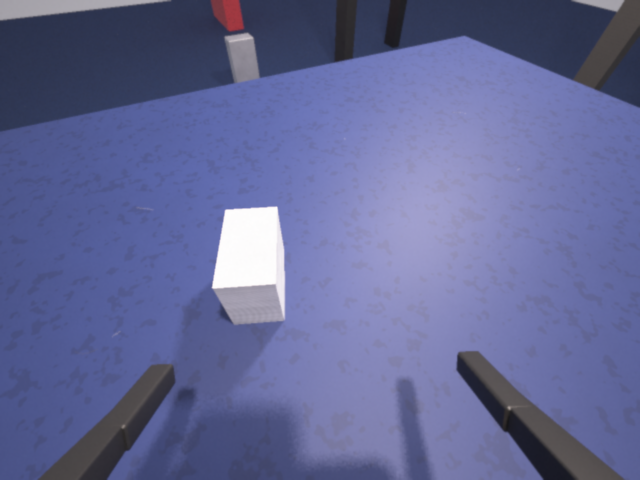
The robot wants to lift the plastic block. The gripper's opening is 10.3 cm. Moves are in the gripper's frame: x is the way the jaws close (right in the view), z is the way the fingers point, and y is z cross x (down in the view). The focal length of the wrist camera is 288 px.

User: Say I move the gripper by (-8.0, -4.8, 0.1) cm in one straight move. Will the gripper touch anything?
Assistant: No

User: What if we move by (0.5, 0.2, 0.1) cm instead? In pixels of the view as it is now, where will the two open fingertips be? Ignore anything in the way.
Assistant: (190, 376) and (467, 364)

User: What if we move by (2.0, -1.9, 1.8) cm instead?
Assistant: (239, 301) and (485, 291)
